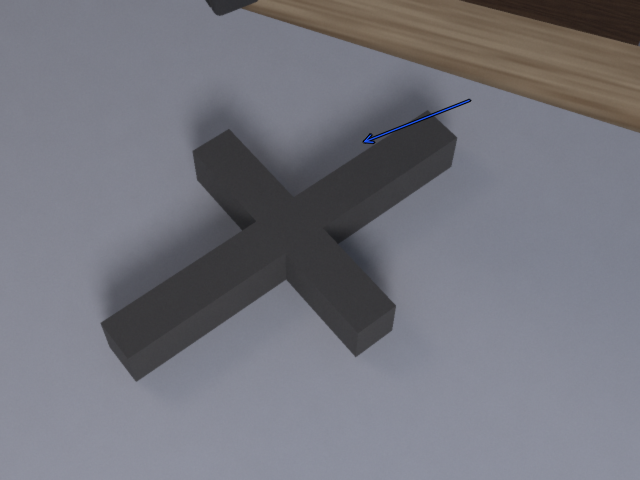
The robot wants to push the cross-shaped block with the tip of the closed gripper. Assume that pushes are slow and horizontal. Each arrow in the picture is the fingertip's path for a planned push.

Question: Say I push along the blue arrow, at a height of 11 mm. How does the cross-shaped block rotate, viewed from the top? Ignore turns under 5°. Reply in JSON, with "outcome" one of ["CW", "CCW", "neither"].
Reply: {"outcome": "CCW"}
